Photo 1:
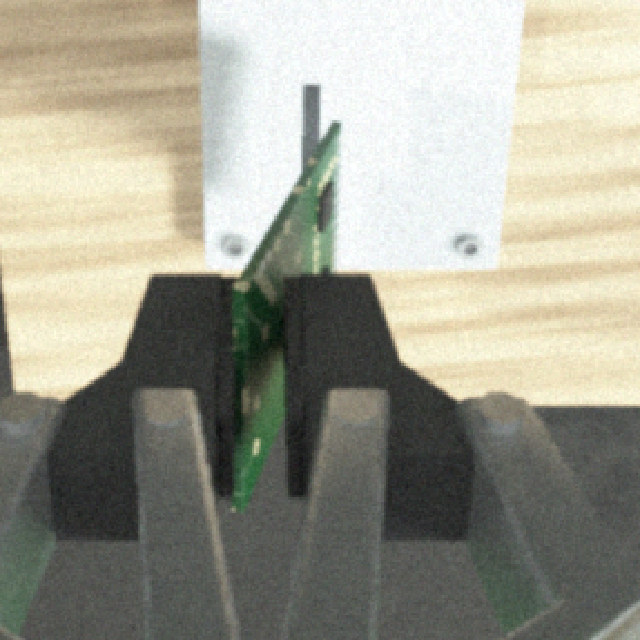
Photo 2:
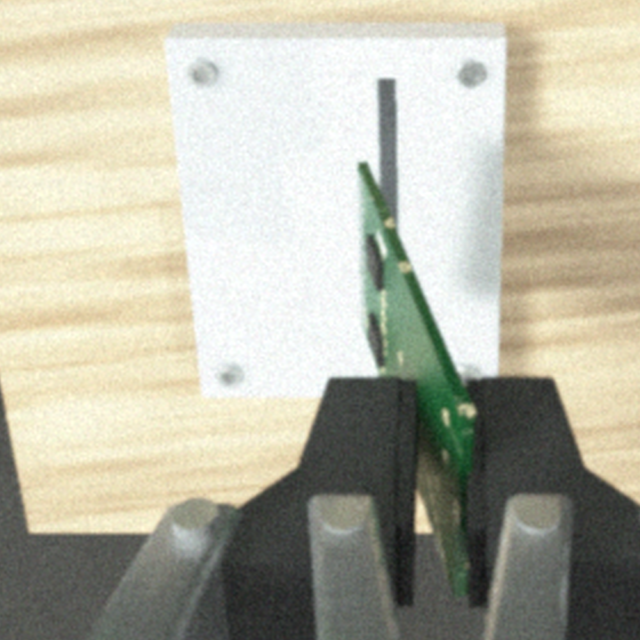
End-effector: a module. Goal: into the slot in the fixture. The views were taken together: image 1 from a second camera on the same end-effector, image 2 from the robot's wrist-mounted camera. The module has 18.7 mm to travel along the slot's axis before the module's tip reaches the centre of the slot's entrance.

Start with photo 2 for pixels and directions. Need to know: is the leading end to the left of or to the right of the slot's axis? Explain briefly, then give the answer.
Leading end at (363, 244), slot at (388, 167)
Gap along the axis ≈ 18.7 mm
Pushed straight in, it lands at (370, 186)
Its miss has a component of 15.2 px to the left
Scale that way ≈ 6.08 px/mm
Offset = 15.2 / 6.08 = 2.5 mm
Answer: left
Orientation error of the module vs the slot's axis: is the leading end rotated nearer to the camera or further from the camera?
nearer
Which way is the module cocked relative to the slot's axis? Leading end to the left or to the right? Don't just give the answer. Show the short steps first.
Leading end at (363, 244)
50 mm back along its center line: (463, 508)
If it were straight, that would be at (334, 483)
The difference has a component of 133.4 px to the right
At about 9.05 px/mm, that's 133.4 / 9.05 = 14.7 mm
Its back end leans asin(14.7 / 50) = 17° that way, so its leading end points to the left
Answer: left
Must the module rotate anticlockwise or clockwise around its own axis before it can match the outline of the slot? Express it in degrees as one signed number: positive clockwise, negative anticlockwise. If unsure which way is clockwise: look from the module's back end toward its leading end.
0
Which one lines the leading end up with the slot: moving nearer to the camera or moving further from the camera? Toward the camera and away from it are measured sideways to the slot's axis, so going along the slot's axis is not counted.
nearer
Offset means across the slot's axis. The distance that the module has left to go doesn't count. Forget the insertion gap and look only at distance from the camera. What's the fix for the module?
Move it toward the camera.
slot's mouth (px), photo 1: (310, 164)
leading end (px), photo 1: (334, 209)
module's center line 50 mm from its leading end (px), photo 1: (238, 402)
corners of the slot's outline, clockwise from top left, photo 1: (302, 83), (321, 83), (317, 240), (299, 240)
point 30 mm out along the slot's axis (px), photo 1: (318, 271)
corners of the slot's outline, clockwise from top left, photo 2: (376, 77), (396, 77), (399, 251), (380, 251)
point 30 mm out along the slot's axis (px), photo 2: (378, 265)
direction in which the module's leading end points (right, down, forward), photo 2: [-0.28, -0.49, 0.83]
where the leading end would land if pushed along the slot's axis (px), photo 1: (327, 147)
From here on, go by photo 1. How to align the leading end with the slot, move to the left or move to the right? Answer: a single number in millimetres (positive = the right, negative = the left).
-3.3
